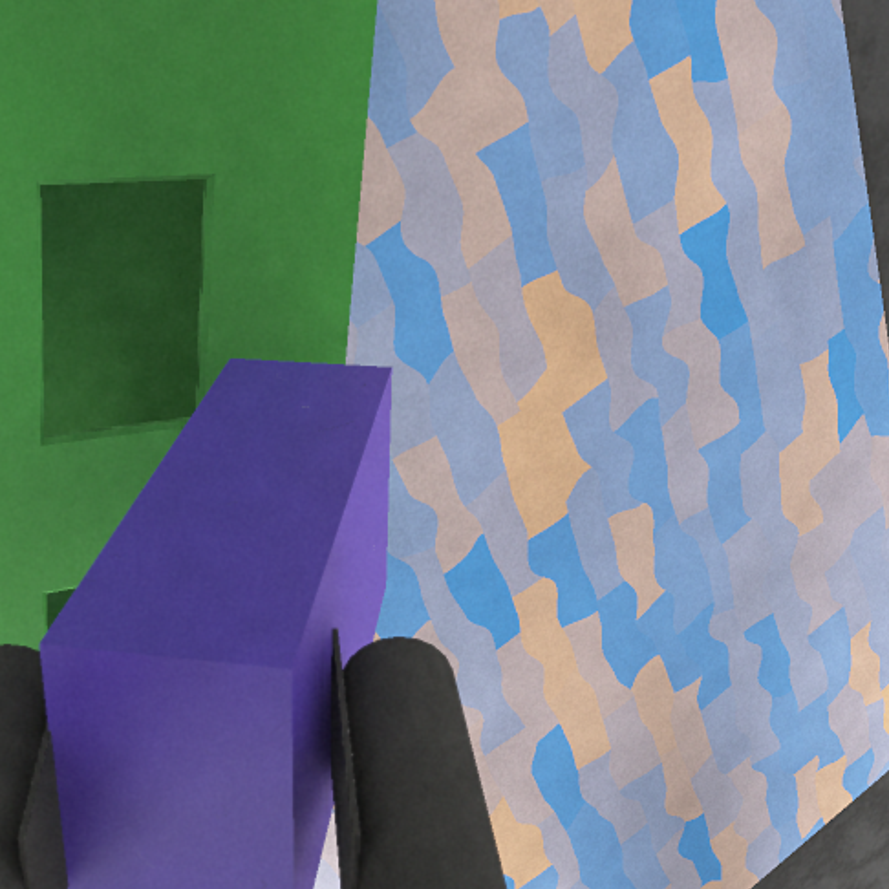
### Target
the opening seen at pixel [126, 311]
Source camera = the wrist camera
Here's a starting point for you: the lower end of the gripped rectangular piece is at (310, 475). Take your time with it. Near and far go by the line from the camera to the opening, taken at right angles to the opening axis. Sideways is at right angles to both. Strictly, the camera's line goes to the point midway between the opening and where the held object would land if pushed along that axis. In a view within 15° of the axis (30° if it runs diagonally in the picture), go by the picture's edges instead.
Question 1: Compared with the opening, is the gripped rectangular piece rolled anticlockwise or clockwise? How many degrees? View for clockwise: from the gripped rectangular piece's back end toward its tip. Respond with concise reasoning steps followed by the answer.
Across its tip, its midline runs from (233, 469) to (389, 480)
Matched to the opening, that would run from (233, 463) to (388, 486)
So it's rolled about 5° anticlockwise
Final answer: anticlockwise, 5°
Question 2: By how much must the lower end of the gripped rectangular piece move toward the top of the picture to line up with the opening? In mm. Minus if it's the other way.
1.8
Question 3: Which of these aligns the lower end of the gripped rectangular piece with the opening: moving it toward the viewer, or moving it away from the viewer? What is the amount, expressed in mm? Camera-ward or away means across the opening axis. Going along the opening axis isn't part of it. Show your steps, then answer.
Tip at (310, 475), opening at (126, 311)
Gap along the axis ≈ 14.3 mm
Pushed straight in, it lands at (265, 438)
Its miss has a component of 187.1 px away from the viewer
Scale that way ≈ 5.93 px/mm
Offset = 187.1 / 5.93 = 31.6 mm
Final answer: toward, 31.6 mm
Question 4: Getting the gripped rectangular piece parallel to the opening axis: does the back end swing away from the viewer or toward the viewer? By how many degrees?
away, 30°
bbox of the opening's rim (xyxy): [42, 180, 209, 440]
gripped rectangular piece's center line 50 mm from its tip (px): (231, 669)
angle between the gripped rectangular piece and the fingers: 12°
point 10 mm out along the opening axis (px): (154, 333)
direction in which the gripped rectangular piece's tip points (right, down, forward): [0.20, -0.43, 0.88]
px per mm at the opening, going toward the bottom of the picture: 7.3
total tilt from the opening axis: 39°
